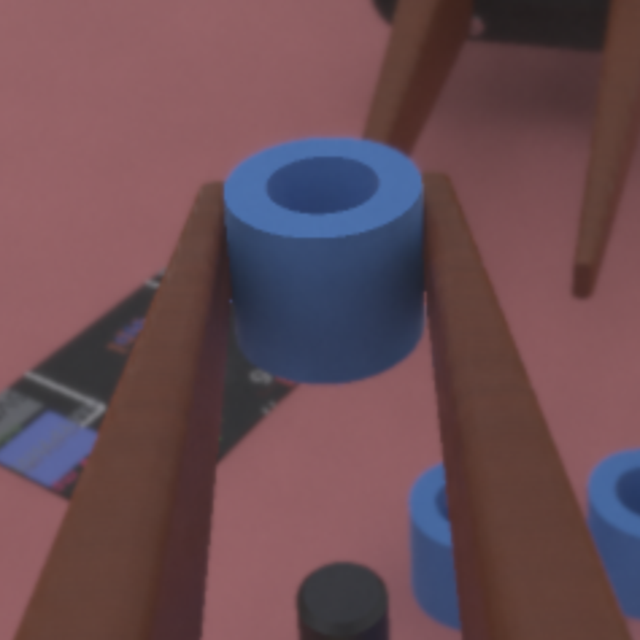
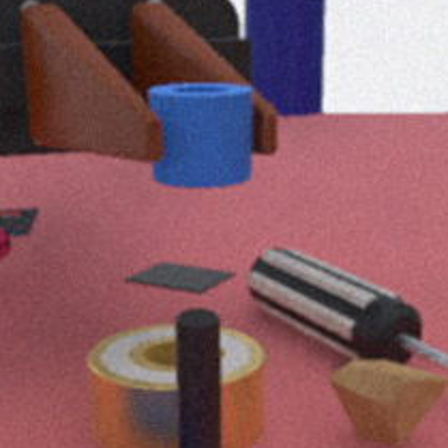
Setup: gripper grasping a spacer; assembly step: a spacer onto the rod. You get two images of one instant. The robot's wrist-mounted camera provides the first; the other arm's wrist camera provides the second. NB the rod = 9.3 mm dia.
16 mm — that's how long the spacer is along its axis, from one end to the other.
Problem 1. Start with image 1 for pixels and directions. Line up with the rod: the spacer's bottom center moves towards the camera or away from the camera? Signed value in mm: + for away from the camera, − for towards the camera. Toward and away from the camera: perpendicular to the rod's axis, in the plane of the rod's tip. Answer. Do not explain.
-5
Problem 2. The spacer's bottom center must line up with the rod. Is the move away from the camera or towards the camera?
Towards
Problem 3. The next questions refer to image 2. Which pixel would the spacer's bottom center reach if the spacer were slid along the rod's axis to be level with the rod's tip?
[204, 322]
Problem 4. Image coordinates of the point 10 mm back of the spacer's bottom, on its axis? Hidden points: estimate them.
[201, 122]
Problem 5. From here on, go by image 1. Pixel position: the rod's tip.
[341, 591]
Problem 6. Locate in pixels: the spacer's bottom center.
[330, 325]
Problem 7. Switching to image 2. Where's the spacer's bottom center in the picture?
[201, 178]
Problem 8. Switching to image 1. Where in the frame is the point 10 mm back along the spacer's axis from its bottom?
[325, 236]
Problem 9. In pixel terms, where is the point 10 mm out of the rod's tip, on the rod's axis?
[337, 513]
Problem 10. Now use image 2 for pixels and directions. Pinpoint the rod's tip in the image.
[197, 314]
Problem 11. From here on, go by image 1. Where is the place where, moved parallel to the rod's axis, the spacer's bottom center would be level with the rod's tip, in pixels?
[342, 550]
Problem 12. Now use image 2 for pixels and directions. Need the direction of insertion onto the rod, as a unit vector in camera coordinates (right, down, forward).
[0.01, 0.92, 0.40]
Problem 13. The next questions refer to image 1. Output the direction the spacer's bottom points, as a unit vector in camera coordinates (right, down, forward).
[0.04, 0.93, 0.37]
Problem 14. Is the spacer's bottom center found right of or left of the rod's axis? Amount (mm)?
0 mm
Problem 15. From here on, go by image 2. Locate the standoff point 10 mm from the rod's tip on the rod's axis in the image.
[196, 265]
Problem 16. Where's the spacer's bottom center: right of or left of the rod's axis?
Right
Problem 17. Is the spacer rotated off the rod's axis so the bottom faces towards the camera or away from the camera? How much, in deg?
0 degrees
